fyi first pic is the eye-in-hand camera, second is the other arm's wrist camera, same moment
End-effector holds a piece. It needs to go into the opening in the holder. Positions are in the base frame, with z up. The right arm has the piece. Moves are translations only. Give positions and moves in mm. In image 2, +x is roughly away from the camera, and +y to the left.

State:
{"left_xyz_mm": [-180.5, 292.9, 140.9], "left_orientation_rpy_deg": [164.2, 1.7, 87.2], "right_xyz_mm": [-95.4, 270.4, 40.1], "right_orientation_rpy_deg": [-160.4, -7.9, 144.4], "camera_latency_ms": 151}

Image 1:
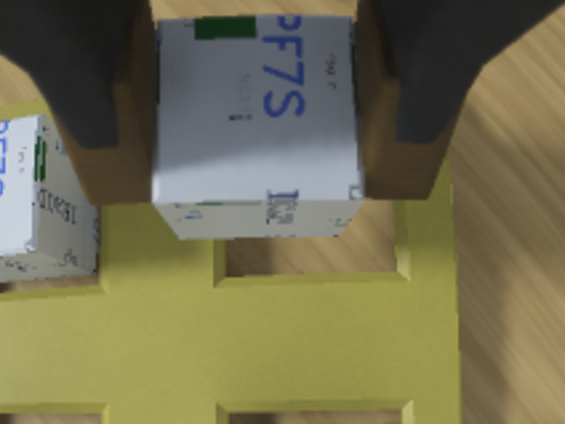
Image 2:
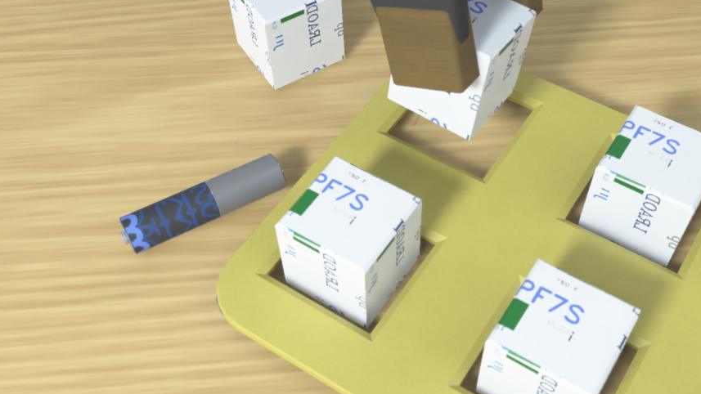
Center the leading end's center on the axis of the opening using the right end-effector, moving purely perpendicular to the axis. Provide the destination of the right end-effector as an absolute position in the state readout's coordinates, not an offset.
[-90.0, 266.1, 40.1]
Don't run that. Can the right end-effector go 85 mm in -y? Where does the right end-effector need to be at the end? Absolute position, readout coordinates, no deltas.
[-95.4, 185.4, 40.1]
